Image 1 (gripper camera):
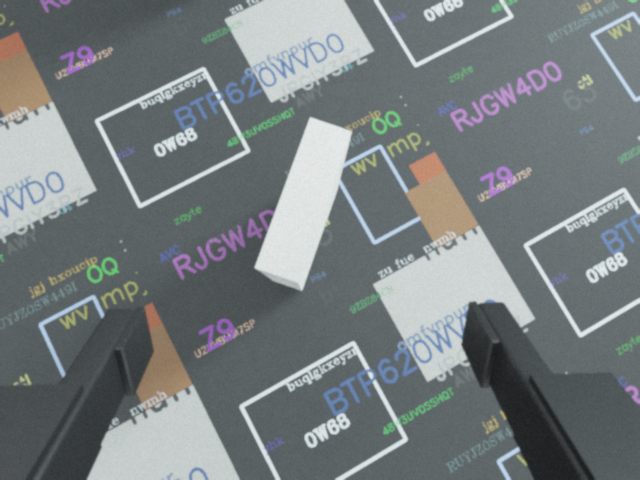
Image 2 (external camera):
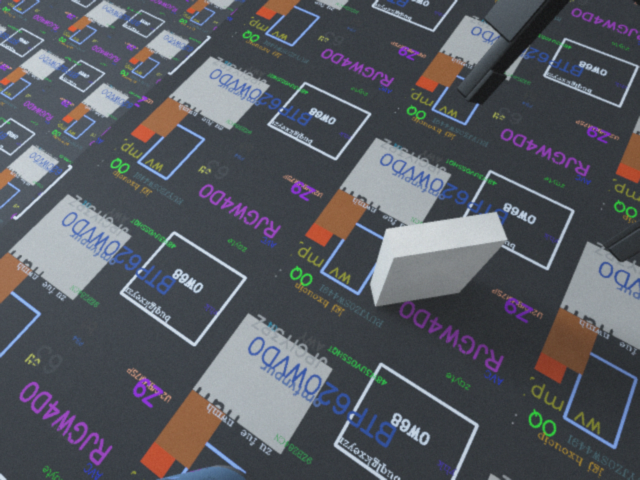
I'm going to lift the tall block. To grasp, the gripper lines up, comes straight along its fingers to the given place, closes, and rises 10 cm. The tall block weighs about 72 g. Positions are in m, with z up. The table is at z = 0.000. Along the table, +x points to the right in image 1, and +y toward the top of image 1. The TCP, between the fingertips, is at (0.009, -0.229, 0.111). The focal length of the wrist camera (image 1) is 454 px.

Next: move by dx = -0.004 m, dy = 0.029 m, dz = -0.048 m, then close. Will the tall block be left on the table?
No.

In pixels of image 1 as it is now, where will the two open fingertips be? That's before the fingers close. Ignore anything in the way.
(185, 248) and (410, 245)

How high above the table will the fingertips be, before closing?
0.063 m
